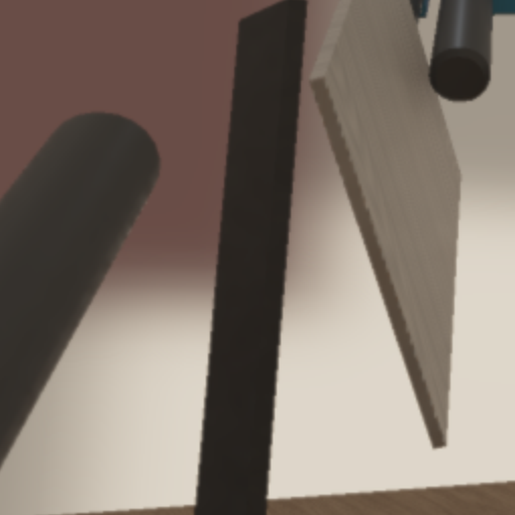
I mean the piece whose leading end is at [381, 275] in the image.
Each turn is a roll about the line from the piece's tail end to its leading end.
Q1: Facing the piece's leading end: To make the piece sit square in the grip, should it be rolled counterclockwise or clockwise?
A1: Clockwise
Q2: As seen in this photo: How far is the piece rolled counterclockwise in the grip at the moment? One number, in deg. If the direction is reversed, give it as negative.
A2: 12
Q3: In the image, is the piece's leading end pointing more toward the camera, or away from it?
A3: Toward
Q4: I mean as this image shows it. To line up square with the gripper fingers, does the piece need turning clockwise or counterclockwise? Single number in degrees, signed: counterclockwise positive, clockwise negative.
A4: -12
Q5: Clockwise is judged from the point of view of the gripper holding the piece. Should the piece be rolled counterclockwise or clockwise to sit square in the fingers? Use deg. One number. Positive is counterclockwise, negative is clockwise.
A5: 12
